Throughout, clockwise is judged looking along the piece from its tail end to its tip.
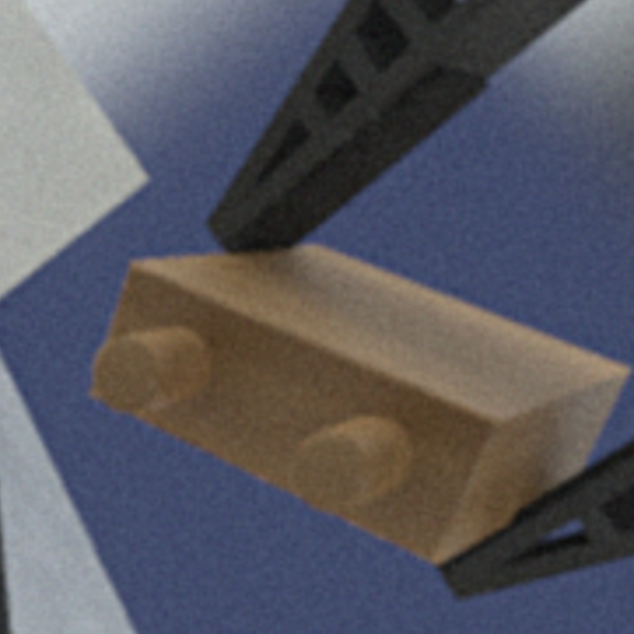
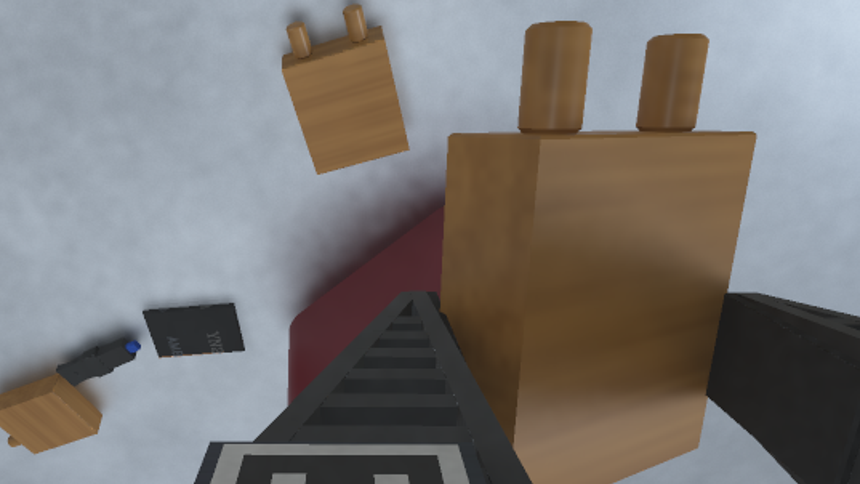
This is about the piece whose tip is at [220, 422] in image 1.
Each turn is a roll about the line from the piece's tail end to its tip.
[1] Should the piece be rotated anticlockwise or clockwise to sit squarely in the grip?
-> anticlockwise
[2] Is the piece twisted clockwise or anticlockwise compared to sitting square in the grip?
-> clockwise
